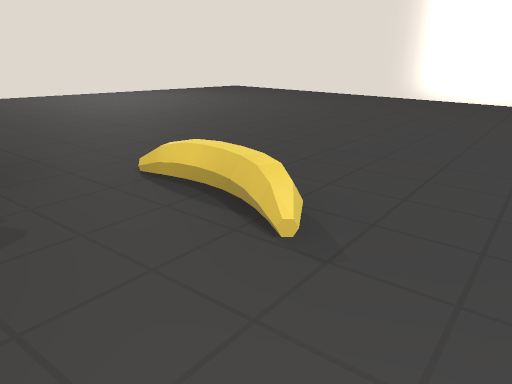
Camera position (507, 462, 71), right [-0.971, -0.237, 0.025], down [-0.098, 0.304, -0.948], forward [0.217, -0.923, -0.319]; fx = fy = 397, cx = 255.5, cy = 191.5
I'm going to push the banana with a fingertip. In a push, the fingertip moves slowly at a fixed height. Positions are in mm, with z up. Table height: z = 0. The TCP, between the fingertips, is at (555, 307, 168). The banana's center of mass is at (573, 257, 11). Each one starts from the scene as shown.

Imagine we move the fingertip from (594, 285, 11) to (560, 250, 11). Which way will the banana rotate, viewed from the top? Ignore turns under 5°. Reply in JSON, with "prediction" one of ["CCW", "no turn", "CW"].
{"prediction": "CCW"}

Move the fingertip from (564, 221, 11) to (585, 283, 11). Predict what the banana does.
It slides, and turns counterclockwise by about 40° (seen from above).
